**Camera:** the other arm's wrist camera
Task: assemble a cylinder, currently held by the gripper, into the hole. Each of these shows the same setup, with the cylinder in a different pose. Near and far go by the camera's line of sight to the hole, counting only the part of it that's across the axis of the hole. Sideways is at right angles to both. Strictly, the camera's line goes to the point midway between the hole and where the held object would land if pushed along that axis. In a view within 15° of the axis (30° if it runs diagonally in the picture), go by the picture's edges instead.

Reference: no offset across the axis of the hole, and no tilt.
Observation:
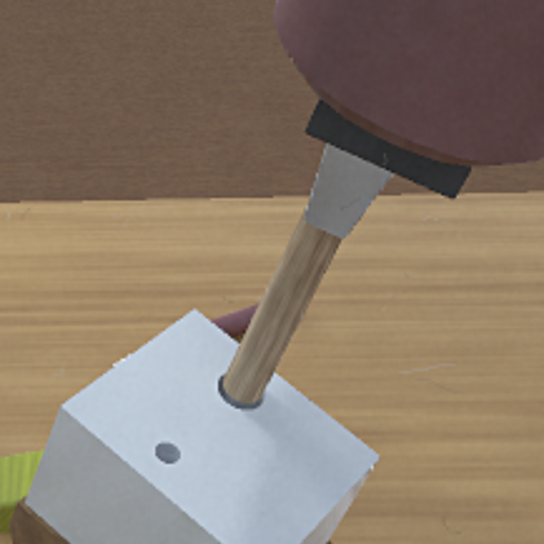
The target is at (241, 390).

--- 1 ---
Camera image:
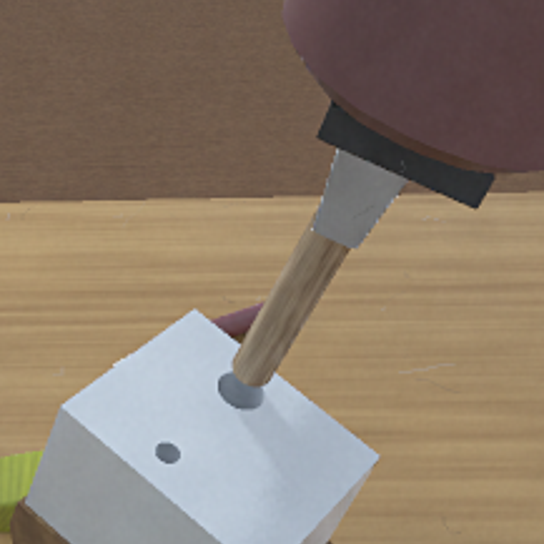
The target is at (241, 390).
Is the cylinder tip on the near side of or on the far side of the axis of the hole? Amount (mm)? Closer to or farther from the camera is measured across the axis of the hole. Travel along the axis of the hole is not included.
near side, 0.7 mm

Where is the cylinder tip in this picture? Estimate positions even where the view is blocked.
(250, 371)

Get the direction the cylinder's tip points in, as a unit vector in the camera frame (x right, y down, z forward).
[-0.34, 0.63, 0.70]

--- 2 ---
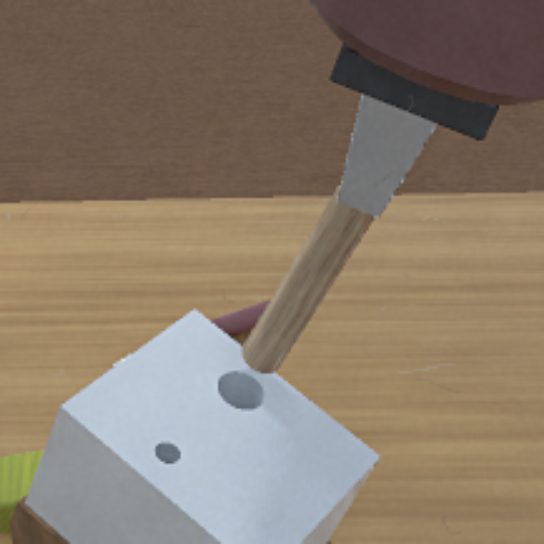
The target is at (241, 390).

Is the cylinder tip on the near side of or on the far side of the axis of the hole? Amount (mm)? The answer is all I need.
far side, 4.9 mm

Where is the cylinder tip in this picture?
(259, 360)

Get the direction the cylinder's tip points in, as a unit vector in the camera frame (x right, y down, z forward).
[-0.39, 0.69, 0.61]

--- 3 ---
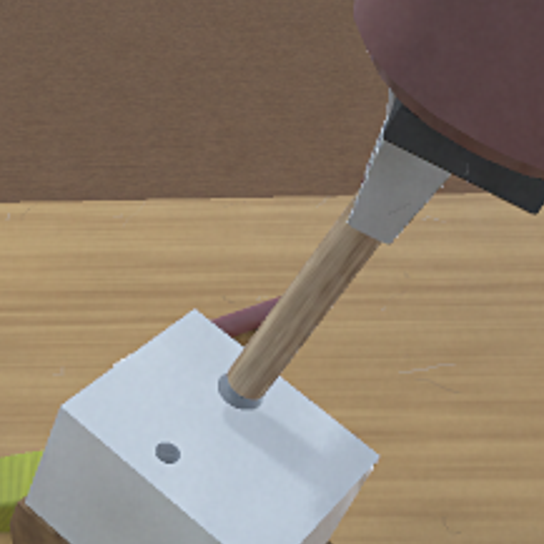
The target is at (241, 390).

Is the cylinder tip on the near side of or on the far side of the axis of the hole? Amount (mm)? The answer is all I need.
near side, 6.0 mm

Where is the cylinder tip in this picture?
(244, 384)

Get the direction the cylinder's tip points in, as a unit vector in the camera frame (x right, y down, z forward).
[-0.47, 0.68, 0.57]

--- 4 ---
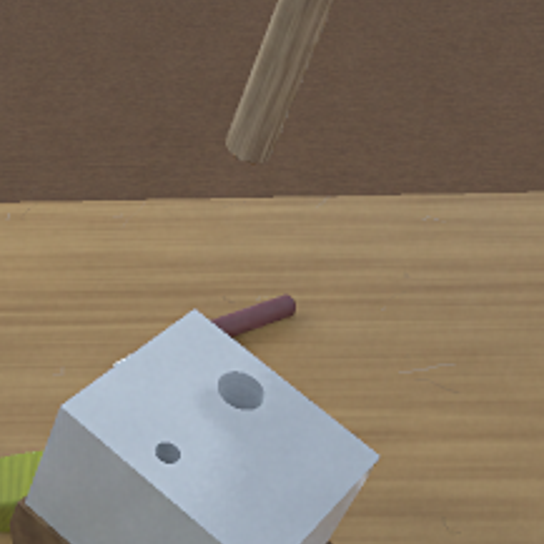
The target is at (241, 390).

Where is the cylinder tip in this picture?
(246, 151)

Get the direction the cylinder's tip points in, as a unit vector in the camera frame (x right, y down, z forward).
[-0.33, 0.75, 0.58]

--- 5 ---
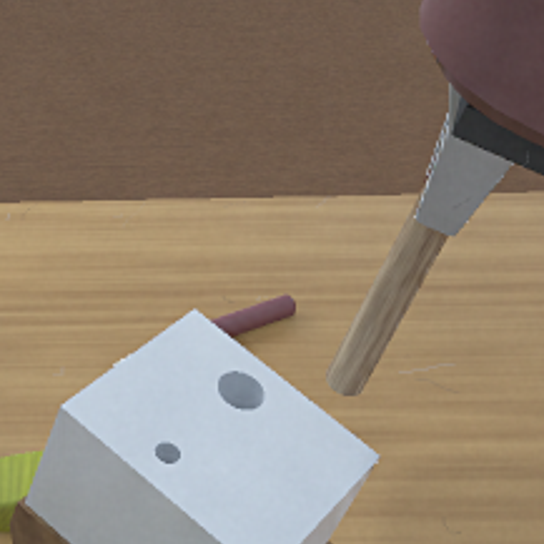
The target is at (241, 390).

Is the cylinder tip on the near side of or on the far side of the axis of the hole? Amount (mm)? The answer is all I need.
far side, 16.8 mm

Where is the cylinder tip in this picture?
(342, 384)

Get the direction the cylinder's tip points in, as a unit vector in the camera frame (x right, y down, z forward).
[-0.34, 0.74, 0.58]

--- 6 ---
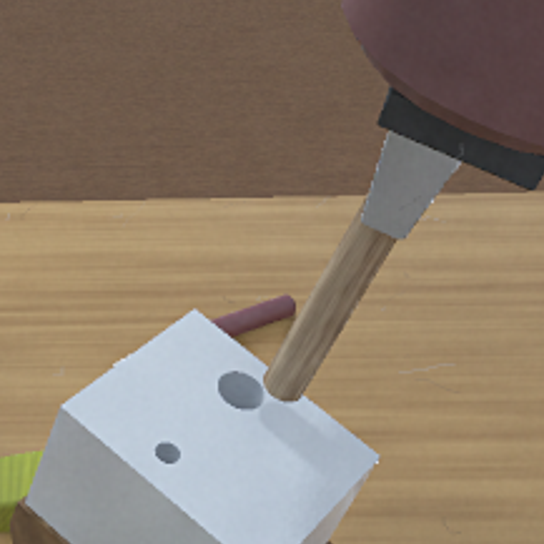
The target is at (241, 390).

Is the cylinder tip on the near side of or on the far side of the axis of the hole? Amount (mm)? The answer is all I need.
near side, 1.4 mm

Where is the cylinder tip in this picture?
(281, 388)

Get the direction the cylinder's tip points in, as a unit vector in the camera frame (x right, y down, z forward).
[-0.38, 0.71, 0.59]

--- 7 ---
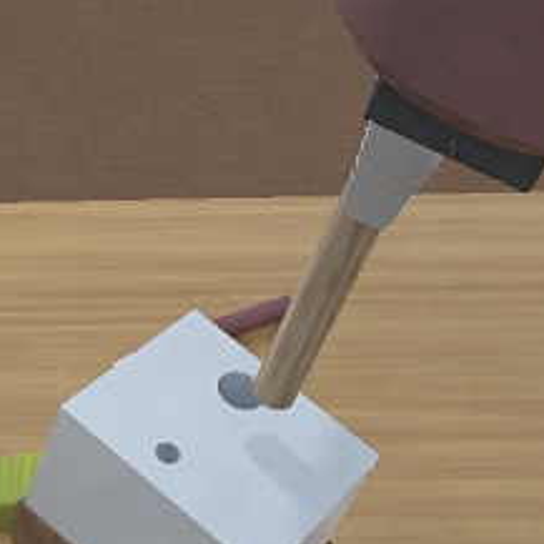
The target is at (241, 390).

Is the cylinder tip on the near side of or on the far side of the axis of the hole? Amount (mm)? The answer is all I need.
near side, 10.9 mm

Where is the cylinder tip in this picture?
(271, 396)

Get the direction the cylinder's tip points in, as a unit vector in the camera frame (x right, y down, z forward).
[-0.33, 0.75, 0.57]
